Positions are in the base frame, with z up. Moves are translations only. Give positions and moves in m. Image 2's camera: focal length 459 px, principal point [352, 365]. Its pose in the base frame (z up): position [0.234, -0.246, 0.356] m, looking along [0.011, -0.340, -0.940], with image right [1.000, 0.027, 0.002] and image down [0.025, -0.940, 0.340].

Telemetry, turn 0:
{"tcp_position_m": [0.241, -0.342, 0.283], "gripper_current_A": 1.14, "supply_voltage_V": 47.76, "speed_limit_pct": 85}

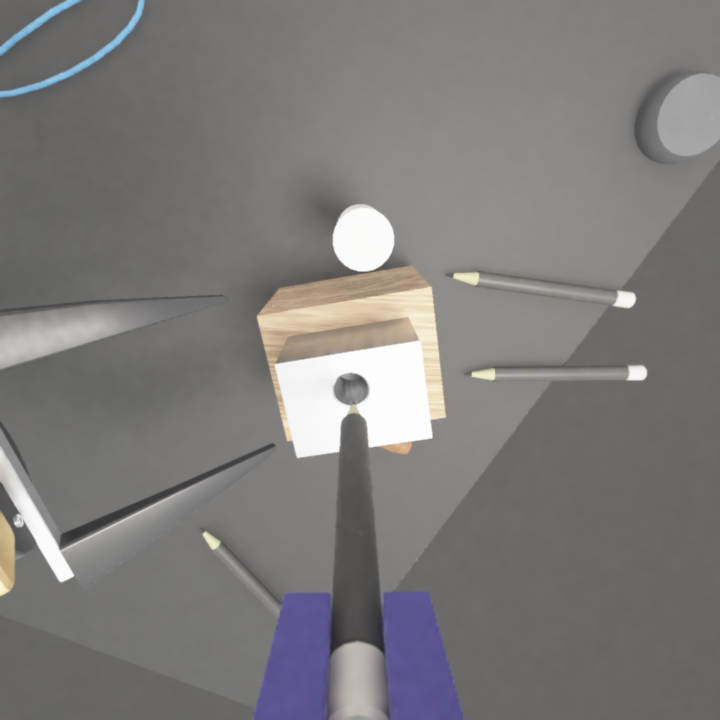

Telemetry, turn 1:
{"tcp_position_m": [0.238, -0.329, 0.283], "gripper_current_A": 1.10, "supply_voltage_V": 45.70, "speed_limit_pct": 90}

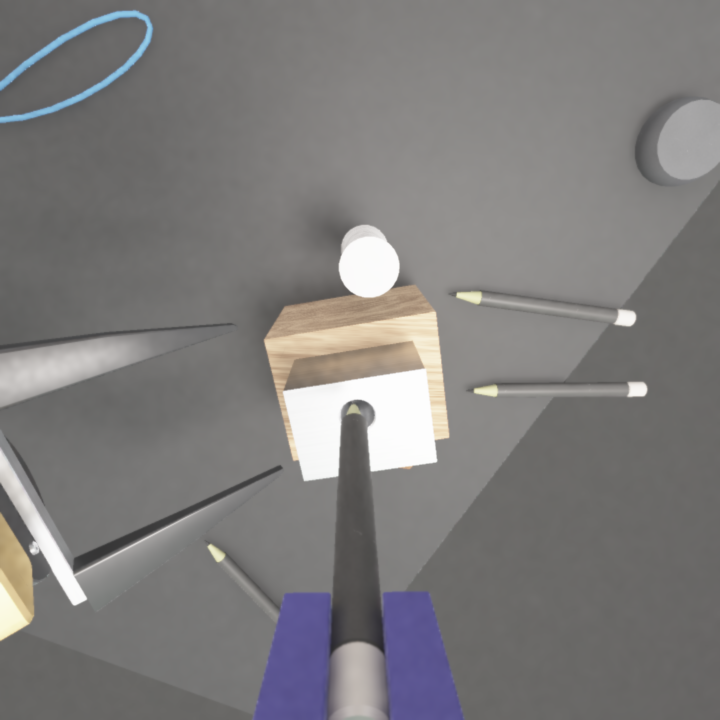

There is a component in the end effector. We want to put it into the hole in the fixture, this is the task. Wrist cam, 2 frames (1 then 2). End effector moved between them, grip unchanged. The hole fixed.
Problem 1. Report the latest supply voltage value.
45.70 V
